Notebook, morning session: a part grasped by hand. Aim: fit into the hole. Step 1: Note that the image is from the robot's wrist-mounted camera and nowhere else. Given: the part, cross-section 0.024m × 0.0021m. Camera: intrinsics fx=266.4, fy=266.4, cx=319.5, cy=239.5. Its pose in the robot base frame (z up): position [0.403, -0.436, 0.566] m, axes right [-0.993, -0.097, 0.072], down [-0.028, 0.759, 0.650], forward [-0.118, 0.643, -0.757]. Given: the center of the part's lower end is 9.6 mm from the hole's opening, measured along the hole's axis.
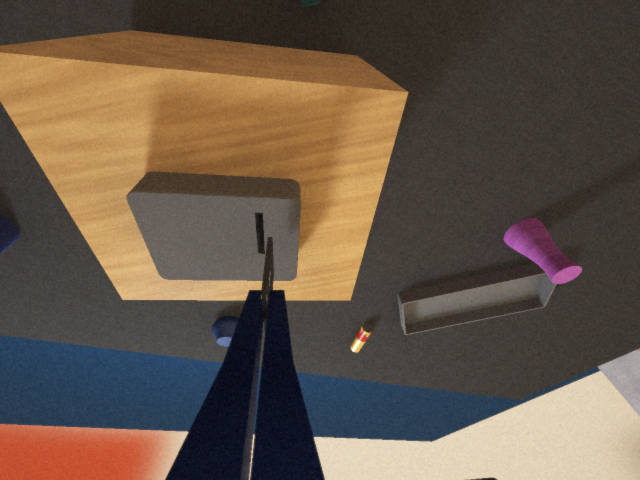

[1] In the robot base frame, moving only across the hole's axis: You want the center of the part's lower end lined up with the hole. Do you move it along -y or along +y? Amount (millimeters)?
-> -y, 5.1 mm
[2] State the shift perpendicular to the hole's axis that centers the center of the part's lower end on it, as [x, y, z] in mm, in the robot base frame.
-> [5.7, -5.1, 0.0]
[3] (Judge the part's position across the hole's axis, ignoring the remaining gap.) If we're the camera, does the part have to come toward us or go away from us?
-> toward us
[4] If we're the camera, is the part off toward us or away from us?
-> away from us
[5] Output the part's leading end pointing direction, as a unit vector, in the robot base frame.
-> [0.00, 0.00, -1.00]
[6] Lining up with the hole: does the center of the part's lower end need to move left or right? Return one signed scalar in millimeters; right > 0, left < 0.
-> -6.3
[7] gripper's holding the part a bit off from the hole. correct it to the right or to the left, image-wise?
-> to the left
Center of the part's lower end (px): (271, 256)
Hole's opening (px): (260, 234)
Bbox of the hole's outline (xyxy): [254, 212, 264, 253]
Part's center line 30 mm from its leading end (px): (265, 310)
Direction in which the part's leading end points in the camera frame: [-0.07, -0.65, 0.76]
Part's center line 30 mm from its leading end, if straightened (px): (265, 310)
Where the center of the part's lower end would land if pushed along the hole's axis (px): (272, 242)
